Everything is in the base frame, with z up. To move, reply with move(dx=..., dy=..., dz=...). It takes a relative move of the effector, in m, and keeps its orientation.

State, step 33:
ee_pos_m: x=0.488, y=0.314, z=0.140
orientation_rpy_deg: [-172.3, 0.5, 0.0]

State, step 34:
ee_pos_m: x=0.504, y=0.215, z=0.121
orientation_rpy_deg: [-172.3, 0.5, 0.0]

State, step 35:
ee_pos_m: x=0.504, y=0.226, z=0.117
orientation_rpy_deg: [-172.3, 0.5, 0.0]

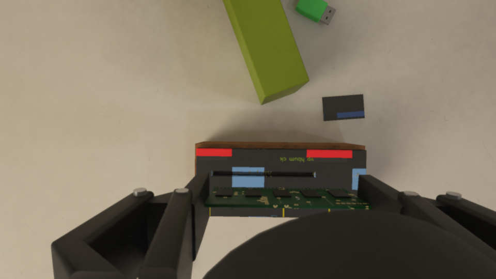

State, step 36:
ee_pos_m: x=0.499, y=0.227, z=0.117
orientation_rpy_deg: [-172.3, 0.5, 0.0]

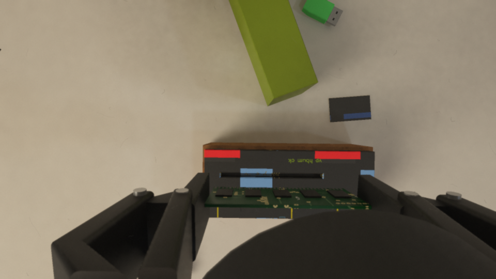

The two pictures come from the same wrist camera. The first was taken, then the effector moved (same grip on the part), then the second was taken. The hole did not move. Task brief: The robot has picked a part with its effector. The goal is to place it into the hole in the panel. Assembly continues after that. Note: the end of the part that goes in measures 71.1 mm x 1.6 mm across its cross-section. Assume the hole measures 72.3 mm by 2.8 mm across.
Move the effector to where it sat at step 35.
move(dx=0.005, dy=-0.001, dz=0.000)
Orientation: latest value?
[-172.3, 0.5, 0.0]
